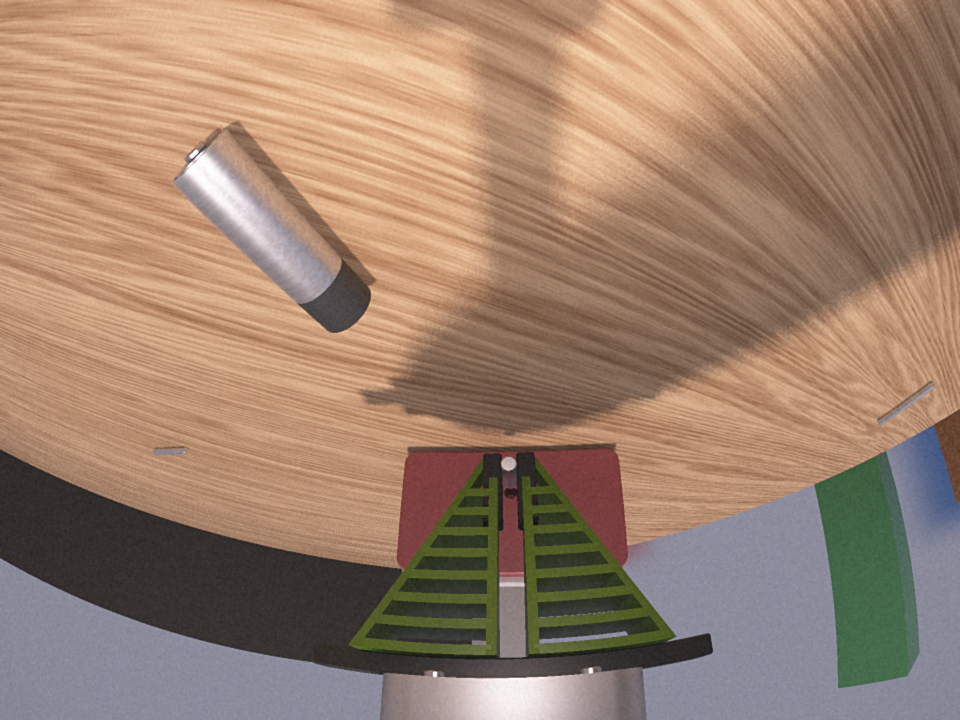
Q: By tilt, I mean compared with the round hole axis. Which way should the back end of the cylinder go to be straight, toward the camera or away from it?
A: Away from the camera, by 9°.
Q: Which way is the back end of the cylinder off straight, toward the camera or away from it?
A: Toward the camera, by 9°.
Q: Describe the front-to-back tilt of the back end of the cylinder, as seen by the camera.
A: Leaning toward the camera
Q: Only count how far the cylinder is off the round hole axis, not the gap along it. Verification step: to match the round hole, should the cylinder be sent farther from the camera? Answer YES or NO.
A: YES
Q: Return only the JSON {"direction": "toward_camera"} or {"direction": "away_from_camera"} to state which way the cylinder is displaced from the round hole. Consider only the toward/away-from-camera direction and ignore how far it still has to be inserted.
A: {"direction": "toward_camera"}
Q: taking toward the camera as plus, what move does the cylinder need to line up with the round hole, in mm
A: -1.0 mm
